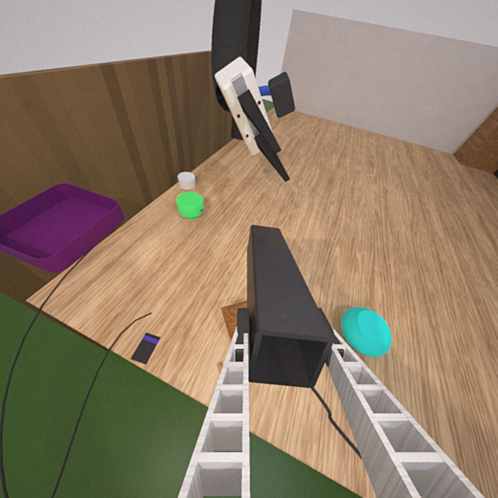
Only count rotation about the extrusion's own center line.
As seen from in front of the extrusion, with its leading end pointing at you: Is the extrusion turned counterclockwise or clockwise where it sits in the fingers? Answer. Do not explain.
Counterclockwise
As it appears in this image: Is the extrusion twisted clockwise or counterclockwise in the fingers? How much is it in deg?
8° clockwise
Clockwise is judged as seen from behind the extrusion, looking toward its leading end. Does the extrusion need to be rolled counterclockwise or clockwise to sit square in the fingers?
Counterclockwise
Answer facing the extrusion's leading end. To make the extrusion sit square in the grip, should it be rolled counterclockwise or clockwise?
Clockwise
